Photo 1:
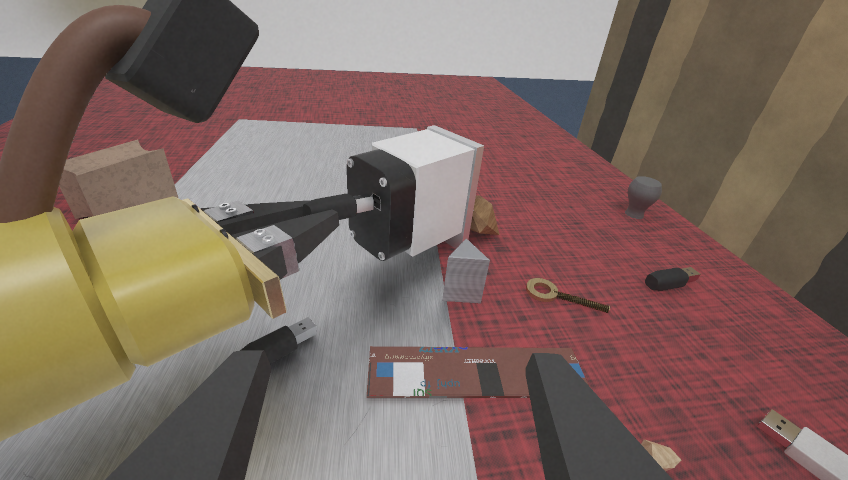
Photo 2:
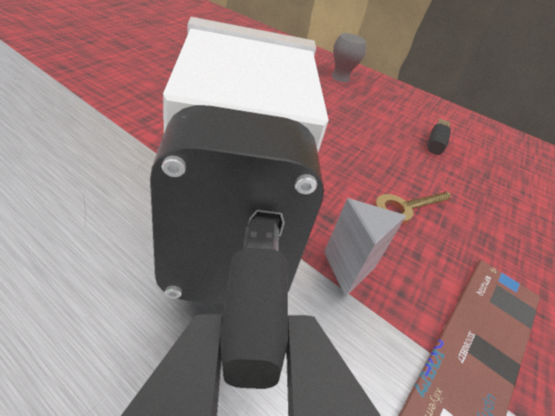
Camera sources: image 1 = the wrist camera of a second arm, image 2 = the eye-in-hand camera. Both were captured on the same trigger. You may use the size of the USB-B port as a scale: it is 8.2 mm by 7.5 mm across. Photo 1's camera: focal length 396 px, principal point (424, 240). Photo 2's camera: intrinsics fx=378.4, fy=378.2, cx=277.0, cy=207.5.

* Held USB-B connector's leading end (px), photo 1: (369, 201)
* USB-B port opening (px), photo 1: (376, 201)
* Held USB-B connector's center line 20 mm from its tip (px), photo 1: (337, 207)
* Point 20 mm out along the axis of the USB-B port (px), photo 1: (345, 212)
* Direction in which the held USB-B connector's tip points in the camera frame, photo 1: [0.75, -0.23, 0.62]
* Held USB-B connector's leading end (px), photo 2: (262, 230)
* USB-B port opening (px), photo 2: (266, 223)
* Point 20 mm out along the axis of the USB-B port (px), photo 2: (266, 290)
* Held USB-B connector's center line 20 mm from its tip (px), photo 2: (257, 294)
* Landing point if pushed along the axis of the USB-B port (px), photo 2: (262, 220)
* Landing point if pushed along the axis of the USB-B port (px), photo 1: (374, 199)
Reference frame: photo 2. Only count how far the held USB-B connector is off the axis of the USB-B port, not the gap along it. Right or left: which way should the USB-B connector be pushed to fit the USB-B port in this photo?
It should be pushed to the right.
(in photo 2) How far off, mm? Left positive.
1.0 mm
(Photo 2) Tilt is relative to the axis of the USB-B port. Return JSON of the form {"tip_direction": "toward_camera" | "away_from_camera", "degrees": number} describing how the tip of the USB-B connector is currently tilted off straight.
{"tip_direction": "away_from_camera", "degrees": 6}
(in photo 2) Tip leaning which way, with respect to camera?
Away from the camera.
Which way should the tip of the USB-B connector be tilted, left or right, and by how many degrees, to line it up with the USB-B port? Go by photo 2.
Left, 2 degrees
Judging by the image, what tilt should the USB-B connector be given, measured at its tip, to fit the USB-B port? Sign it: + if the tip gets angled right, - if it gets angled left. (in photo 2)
-2°
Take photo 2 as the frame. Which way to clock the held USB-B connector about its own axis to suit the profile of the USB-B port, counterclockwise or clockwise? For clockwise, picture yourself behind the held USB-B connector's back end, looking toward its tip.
Clockwise
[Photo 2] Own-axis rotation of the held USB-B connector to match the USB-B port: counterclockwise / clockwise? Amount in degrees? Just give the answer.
Clockwise, 8 degrees
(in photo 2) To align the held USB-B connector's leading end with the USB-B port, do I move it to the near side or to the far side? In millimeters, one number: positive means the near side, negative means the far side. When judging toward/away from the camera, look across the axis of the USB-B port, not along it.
-0.9
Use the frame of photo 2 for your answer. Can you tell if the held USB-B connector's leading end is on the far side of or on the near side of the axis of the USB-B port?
Near side
